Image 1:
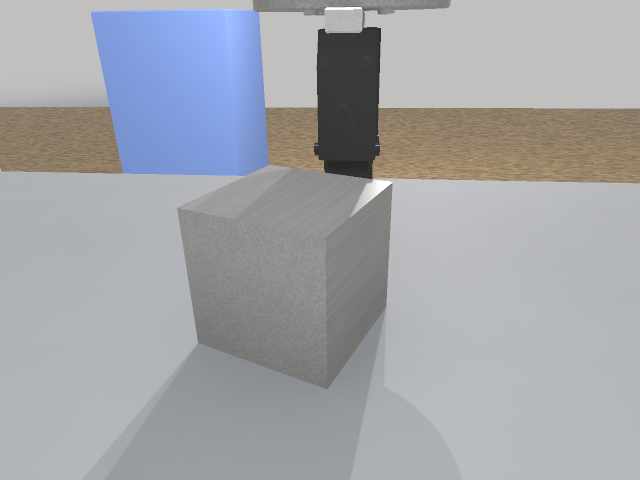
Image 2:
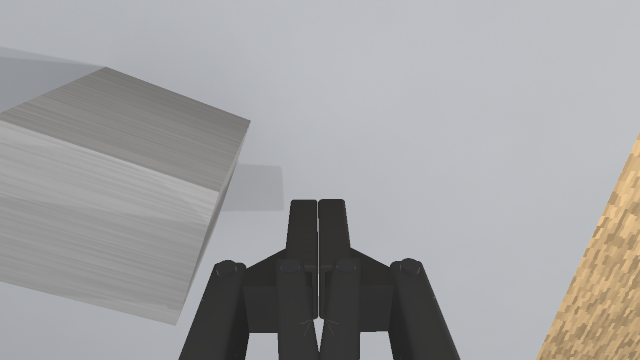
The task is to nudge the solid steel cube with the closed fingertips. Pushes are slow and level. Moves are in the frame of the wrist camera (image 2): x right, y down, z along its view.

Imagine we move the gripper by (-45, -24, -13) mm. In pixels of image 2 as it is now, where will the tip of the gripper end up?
(162, 147)

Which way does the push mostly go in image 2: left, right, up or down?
left

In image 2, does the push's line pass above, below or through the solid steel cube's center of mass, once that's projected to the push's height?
Above it

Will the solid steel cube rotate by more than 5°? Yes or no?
Yes
